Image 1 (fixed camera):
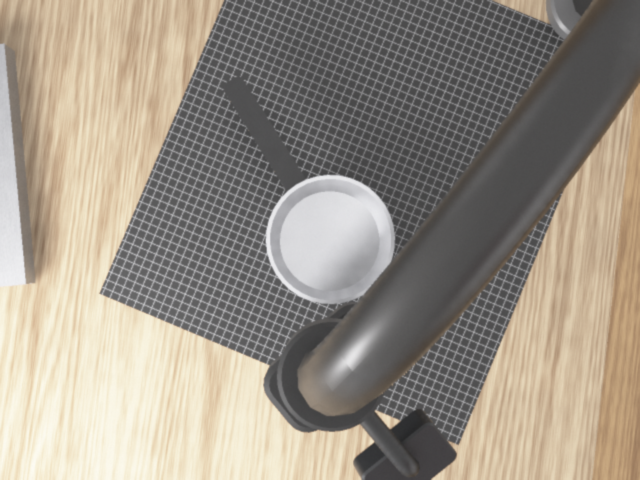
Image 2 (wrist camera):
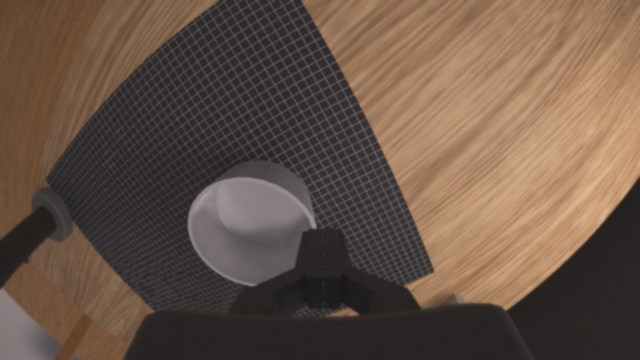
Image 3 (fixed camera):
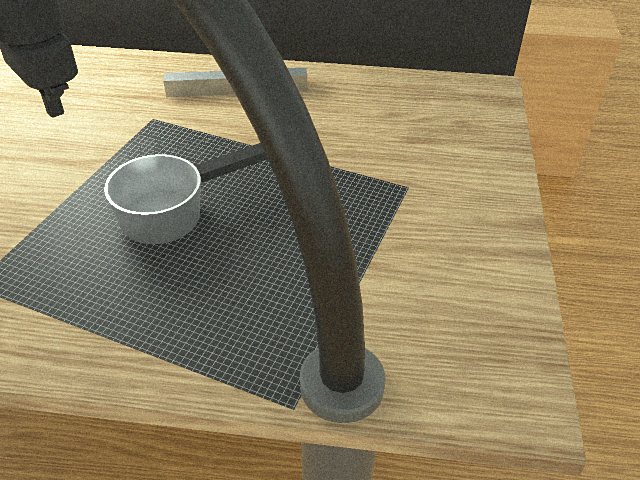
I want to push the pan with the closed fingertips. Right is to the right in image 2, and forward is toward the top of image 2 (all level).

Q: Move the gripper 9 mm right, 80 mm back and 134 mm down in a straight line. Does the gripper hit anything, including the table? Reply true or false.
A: true
